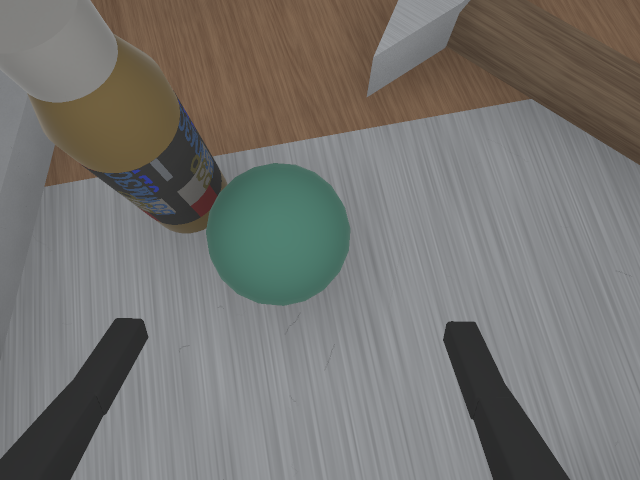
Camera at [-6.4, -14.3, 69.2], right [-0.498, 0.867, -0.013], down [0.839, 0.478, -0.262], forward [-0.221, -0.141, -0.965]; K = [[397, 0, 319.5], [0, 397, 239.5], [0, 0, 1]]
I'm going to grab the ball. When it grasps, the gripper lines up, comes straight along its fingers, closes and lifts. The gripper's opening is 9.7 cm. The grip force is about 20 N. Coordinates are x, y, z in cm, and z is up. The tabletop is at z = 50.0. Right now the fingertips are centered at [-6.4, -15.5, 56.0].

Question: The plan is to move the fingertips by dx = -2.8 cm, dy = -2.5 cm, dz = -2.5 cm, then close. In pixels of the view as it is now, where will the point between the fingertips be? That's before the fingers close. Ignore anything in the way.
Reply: [280, 241]

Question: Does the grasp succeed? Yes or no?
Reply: Yes

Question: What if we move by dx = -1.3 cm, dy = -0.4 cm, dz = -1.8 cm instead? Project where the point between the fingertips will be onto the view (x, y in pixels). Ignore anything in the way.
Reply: [307, 294]

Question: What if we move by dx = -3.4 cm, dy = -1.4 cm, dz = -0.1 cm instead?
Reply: [310, 222]
